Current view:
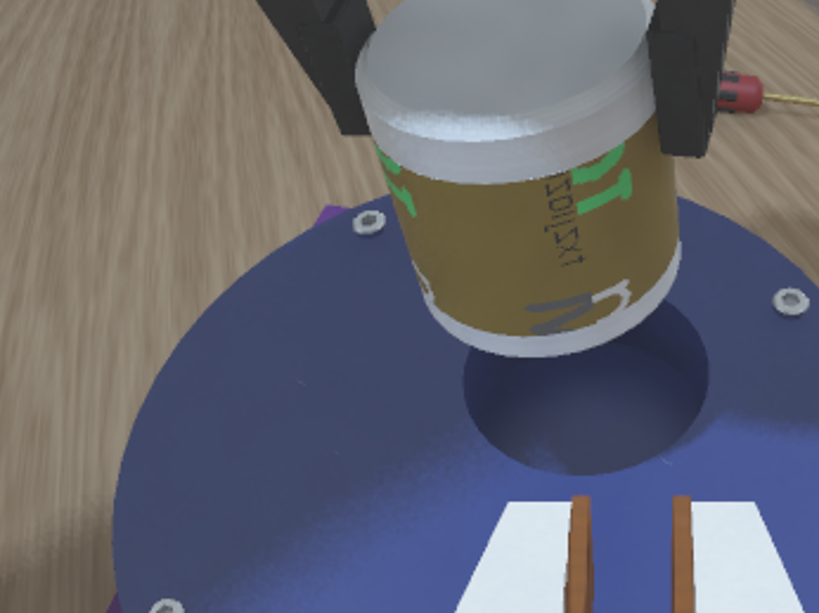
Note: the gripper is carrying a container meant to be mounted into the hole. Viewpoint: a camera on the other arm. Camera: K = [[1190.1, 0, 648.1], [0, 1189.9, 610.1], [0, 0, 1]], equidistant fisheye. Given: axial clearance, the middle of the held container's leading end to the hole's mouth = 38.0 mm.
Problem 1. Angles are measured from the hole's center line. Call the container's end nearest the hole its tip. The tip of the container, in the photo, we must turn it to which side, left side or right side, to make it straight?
left
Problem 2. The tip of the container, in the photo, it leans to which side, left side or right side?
right
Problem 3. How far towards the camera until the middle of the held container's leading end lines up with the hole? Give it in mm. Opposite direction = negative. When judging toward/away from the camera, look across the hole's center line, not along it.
-8.0
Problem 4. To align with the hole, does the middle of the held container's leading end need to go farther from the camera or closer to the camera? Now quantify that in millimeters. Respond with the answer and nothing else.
Farther, 8.0 mm
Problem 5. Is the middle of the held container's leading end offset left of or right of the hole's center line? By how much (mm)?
Left, 3.9 mm
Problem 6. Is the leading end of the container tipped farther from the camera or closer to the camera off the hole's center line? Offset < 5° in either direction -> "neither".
neither
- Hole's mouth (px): (585, 371)
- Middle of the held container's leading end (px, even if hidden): (550, 266)
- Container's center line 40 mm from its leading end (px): (509, 57)
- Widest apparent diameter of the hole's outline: 246 px
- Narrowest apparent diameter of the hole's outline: 195 px
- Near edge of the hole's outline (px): (597, 474)
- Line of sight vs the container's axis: 44.8°
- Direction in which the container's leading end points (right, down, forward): [0.07, 0.46, 0.89]
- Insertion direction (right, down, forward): [0.01, 0.43, 0.90]
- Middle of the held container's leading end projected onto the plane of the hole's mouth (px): (567, 409)
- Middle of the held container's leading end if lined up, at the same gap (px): (572, 227)
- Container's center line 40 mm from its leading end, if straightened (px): (527, 61)
